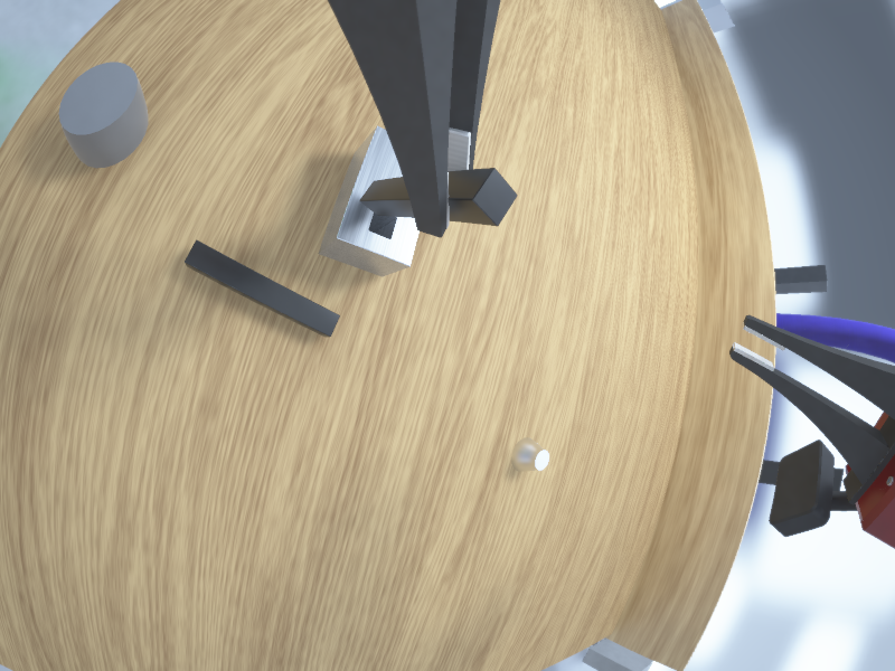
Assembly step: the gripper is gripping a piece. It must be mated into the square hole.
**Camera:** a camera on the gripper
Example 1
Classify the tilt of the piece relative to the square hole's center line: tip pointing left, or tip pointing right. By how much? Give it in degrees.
Left, 2°
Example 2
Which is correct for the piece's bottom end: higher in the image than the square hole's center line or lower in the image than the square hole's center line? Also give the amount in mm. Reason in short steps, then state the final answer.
Tip at [376, 198], square hole at [383, 223]
Gap along the axis ≈ 7.2 mm
Pushed straight in, it lands at [370, 203]
Its miss has a component of 18.4 px up in the image
Scale that way ≈ 1.97 px/mm
Offset = 18.4 / 1.97 = 9.3 mm
So: Higher, 9.3 mm
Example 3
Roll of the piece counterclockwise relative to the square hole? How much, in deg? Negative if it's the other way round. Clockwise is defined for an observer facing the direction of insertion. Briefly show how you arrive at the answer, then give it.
Across its tip, its midline runs from [368, 208] to [383, 188]
Matched to the square hole, that would run from [370, 209] to [381, 186]
So it's rolled about 12° clockwise
So: -12
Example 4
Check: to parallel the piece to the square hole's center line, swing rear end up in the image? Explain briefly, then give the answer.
Tip at [376, 198]
50 mm back along its center line: [434, 196]
If it were straight, that would be at [434, 152]
The difference has a component of 40.3 px down in the image
At about 2.57 px/mm, that's 40.3 / 2.57 = 15.7 mm
Its rear end leans asin(15.7 / 50) = 18° that way, so its tip points up in the image
So: Yes
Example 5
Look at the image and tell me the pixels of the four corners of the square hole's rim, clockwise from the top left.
[375, 207], [397, 217], [391, 240], [368, 230]
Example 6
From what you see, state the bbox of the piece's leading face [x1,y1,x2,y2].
[358, 180, 392, 216]
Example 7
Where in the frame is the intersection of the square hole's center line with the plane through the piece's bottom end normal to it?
[389, 219]
